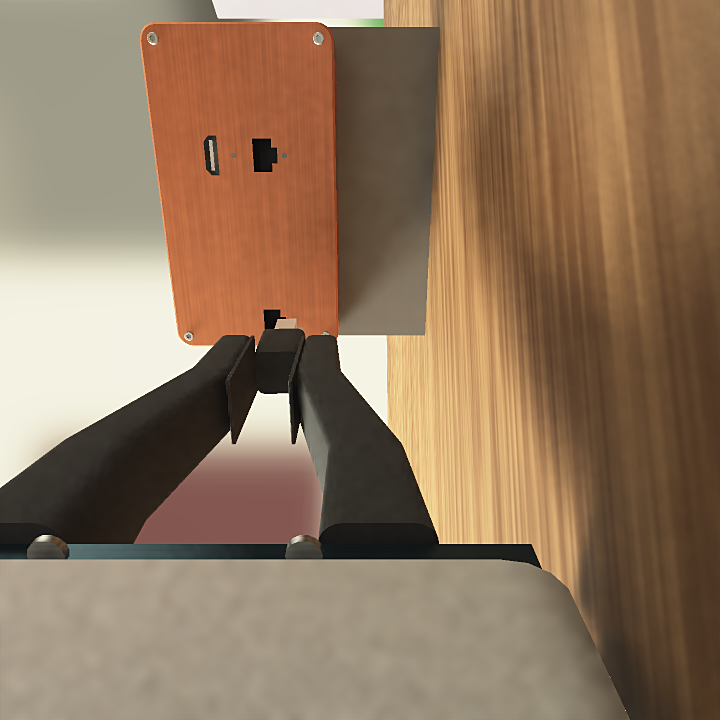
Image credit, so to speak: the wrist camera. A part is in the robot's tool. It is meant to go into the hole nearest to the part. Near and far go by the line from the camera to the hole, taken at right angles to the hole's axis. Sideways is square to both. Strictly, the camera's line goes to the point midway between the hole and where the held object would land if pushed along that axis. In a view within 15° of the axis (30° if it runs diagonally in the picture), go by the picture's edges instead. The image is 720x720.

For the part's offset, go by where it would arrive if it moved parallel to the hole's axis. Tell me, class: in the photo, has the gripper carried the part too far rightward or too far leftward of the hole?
It has carried it too far rightward.
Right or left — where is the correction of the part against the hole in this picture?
Left
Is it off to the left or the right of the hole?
right
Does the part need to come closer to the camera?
No.
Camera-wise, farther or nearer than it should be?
Nearer
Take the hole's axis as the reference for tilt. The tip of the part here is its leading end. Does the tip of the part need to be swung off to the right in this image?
Yes.
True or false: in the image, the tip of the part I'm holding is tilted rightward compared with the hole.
False
